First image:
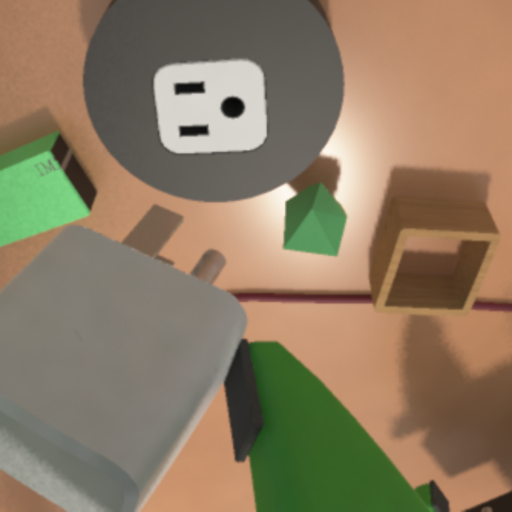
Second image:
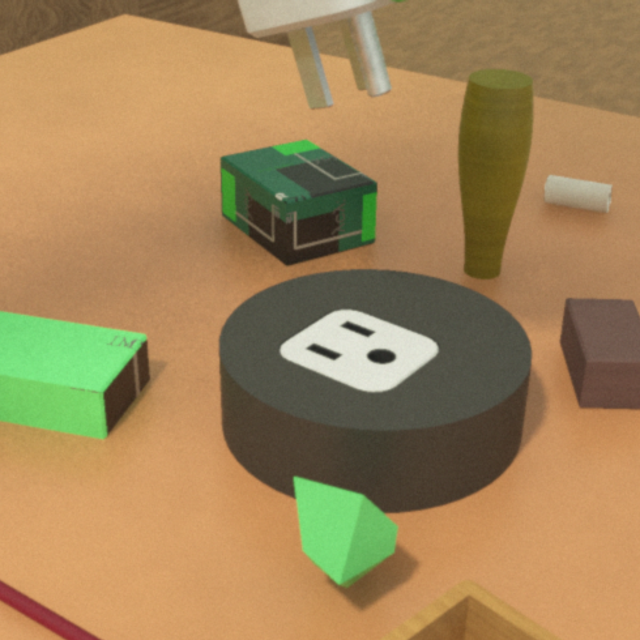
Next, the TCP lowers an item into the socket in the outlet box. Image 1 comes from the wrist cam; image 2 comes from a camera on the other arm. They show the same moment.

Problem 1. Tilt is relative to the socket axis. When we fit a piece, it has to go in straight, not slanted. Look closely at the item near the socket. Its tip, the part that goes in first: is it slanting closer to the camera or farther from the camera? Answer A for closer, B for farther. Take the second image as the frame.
A
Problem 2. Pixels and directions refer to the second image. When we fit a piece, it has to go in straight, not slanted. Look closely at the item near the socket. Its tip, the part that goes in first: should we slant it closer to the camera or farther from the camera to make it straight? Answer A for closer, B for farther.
B
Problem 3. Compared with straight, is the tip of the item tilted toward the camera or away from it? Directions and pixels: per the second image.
The tip is tilted 11° toward the camera.
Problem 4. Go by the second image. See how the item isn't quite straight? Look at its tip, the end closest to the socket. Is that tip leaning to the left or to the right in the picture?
Right
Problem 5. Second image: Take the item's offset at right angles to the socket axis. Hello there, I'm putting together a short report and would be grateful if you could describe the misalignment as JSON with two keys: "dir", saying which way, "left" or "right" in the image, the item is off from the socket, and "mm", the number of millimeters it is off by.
{"dir": "left", "mm": 1.4}
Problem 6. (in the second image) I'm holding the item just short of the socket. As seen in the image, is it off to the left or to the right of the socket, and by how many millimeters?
To the left, 1.4 mm
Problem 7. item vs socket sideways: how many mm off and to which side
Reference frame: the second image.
1.4 mm, left
